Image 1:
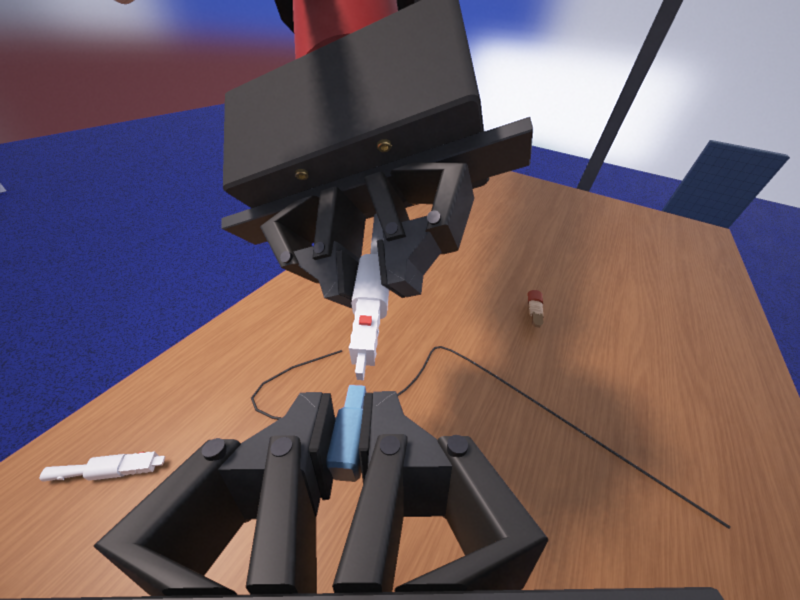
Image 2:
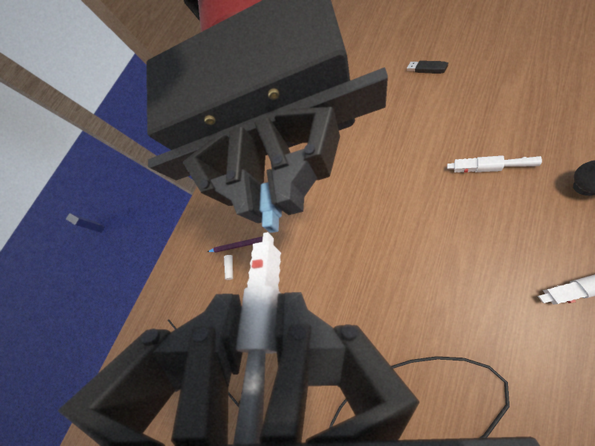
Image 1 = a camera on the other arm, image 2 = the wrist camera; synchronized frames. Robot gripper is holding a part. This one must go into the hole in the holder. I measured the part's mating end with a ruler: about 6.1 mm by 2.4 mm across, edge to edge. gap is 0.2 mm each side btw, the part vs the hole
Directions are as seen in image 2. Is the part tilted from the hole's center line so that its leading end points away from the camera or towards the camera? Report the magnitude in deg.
away, 9°
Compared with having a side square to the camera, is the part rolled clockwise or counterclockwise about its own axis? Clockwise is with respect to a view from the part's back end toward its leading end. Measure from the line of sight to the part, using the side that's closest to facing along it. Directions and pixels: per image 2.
counterclockwise
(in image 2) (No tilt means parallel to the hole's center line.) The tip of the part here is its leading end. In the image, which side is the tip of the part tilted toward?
Right
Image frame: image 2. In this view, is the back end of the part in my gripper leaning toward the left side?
Yes
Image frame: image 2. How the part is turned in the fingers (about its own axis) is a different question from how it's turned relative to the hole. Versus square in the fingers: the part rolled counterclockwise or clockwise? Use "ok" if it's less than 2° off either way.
counterclockwise
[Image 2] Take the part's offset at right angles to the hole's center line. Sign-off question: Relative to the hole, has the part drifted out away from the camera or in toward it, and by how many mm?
In toward the camera, 2.3 mm
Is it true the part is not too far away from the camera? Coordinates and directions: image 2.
Yes
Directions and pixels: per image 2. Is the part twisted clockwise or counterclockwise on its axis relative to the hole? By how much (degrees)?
counterclockwise, 4°
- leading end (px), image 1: (359, 376)
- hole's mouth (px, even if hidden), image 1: (358, 392)
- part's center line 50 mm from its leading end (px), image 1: (376, 262)
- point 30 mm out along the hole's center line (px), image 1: (372, 322)
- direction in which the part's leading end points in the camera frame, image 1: [-0.06, 0.80, -0.60]
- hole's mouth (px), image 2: (270, 229)
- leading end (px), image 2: (268, 235)
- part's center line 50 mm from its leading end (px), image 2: (256, 358)
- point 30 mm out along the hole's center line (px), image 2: (268, 293)
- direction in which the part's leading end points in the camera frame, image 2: [0.02, -0.83, 0.56]
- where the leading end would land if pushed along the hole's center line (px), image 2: (268, 227)
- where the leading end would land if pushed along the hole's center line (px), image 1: (357, 388)
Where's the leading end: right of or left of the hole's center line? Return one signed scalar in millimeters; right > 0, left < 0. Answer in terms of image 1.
-0.8
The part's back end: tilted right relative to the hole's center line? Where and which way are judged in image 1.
no
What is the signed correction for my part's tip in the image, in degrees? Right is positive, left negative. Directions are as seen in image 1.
-3°
